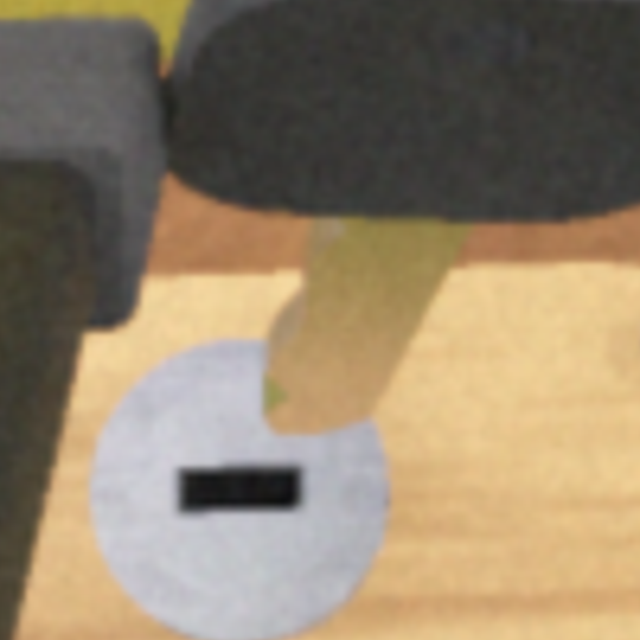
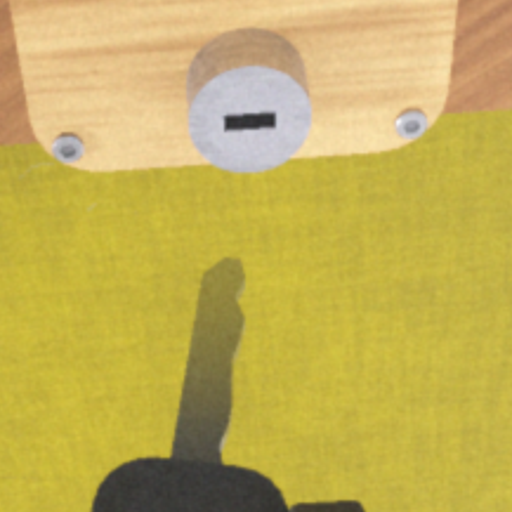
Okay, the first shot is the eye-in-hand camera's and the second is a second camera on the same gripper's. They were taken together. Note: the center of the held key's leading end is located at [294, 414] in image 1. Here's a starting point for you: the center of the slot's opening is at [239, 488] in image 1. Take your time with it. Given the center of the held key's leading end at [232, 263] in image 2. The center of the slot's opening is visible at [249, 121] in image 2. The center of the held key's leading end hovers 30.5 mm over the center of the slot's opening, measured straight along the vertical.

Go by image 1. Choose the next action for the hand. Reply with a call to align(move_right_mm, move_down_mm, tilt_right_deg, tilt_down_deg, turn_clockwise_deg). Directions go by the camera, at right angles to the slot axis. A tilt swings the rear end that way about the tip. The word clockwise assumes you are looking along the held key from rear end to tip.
align(-4.1, 1.7, -10, 14, -1)

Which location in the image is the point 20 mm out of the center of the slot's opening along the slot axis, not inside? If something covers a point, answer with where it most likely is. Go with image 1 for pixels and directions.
[226, 462]

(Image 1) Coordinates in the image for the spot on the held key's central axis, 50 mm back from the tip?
[482, 22]

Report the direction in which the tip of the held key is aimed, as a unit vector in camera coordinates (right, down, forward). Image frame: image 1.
[-0.21, 0.51, 0.83]

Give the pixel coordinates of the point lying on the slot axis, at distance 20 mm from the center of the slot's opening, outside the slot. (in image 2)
[257, 204]

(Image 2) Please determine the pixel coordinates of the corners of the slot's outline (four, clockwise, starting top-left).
[223, 115], [276, 111], [276, 127], [224, 131]

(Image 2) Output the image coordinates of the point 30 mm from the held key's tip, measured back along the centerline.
[200, 455]

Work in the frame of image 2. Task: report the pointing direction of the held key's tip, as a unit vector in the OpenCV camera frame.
[0.16, -0.90, 0.42]

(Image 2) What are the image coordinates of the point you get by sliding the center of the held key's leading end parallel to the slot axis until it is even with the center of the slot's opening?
[223, 132]

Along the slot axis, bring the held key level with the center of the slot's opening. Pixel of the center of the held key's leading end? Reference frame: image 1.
[305, 461]
